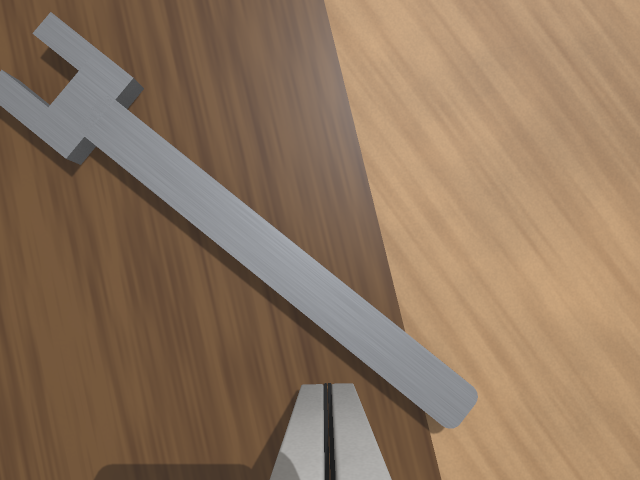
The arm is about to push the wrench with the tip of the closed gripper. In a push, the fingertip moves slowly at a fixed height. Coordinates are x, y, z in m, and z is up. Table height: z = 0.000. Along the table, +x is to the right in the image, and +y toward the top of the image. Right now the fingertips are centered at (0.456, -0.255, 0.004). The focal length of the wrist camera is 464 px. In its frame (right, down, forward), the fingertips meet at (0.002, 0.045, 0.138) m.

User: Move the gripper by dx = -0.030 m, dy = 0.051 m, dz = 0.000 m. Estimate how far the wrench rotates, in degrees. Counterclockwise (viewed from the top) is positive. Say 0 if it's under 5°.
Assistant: 10

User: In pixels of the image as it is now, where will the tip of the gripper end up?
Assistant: (227, 221)
